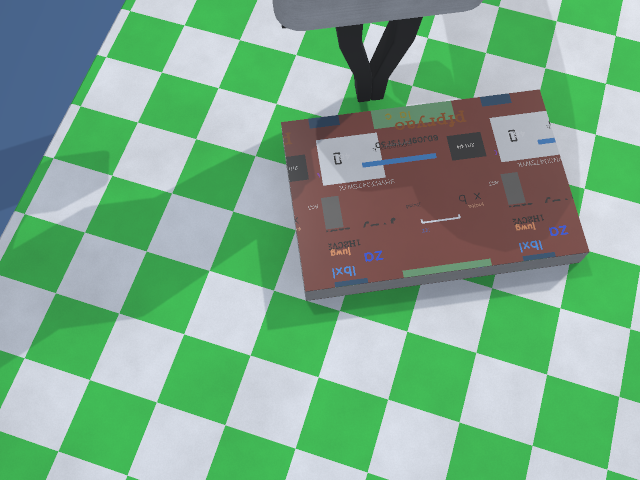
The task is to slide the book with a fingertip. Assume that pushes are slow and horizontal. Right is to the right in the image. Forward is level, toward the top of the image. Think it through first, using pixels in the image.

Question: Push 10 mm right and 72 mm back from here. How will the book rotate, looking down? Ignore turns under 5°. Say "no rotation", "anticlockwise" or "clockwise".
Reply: Center of mass: [427, 191]
Path: [369, 91] to [385, 175]
Looking along the push, its line passes 27 mm right of the center of mass.
Pushing on the right turns it counterclockwise.
Answer: anticlockwise
